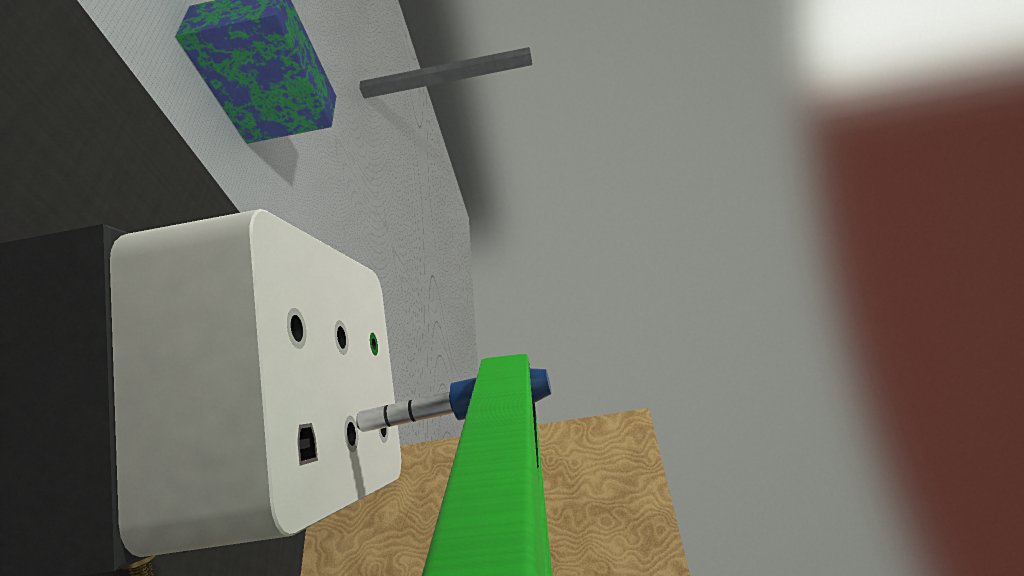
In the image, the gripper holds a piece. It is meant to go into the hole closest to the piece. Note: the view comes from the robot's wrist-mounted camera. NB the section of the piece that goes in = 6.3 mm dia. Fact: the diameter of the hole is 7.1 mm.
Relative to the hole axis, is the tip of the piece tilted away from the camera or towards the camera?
away

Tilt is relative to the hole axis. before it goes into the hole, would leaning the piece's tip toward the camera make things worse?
no

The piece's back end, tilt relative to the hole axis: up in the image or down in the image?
up

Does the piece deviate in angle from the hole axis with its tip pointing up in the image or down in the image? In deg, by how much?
down, 3.1 deg

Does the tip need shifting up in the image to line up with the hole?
no

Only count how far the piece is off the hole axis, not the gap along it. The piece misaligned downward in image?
No

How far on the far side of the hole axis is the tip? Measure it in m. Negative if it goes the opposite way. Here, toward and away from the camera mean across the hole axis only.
-0.002

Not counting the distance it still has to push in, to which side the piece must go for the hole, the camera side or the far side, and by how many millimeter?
To the far side, 2 mm.

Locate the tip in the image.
[359, 422]

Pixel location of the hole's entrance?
[351, 433]

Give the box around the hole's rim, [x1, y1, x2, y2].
[346, 421, 355, 445]

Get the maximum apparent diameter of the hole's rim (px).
24 px

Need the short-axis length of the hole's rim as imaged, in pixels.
9 px

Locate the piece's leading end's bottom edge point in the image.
[360, 429]

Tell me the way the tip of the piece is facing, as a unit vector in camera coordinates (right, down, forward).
[-0.97, 0.23, 0.11]

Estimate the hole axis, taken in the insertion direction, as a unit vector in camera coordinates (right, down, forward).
[-0.98, 0.17, 0.08]

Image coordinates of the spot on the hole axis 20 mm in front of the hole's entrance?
[415, 423]

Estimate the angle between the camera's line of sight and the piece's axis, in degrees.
67.4 deg

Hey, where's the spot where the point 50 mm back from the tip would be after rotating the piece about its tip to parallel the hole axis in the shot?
[524, 396]

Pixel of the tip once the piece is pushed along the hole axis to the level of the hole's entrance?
[347, 423]

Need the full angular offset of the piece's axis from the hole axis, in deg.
3.8 deg
